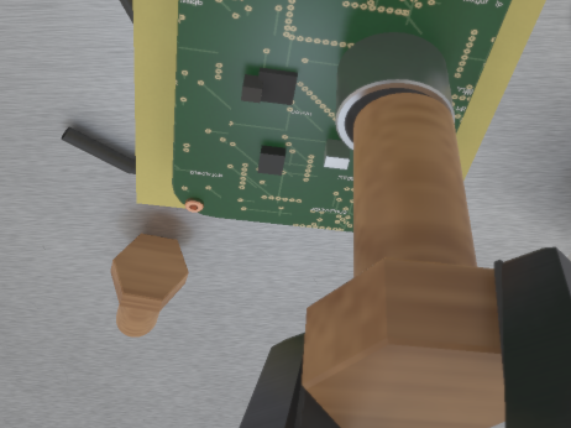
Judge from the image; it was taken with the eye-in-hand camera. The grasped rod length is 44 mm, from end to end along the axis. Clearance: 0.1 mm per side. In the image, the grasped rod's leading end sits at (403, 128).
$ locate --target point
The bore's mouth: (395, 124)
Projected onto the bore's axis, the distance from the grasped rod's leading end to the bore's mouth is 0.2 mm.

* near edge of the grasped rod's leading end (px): (401, 93)
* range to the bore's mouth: 12.0 cm
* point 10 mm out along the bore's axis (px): (398, 169)
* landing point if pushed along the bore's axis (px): (403, 127)
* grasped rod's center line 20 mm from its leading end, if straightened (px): (411, 226)

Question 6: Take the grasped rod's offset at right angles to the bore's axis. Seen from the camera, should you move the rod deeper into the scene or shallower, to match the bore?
Shallower

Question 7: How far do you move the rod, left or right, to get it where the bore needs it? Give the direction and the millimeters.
1.5 mm left
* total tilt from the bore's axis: 0°
